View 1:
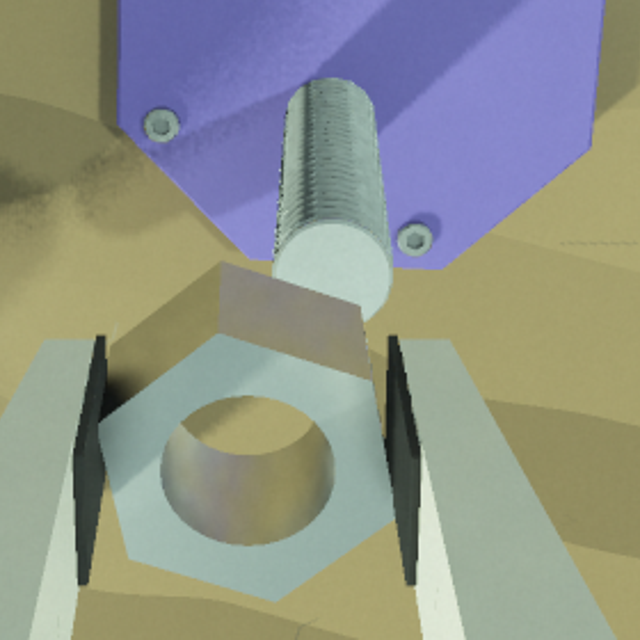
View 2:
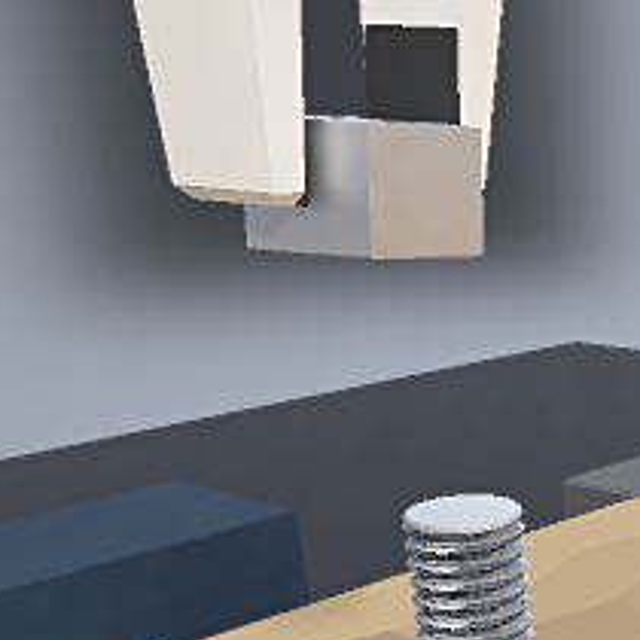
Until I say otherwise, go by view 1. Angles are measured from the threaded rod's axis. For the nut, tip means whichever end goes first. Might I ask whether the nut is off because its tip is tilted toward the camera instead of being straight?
Yes
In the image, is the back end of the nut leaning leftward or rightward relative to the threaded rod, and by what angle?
Rightward, 3°
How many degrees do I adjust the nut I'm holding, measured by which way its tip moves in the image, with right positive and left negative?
3°
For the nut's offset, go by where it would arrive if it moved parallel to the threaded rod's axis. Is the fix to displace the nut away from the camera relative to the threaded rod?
Yes
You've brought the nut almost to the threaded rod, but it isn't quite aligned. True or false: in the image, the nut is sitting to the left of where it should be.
True
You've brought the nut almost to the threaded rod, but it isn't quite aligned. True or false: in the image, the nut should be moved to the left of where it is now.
False
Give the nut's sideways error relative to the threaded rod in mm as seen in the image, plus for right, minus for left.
-9.1 mm
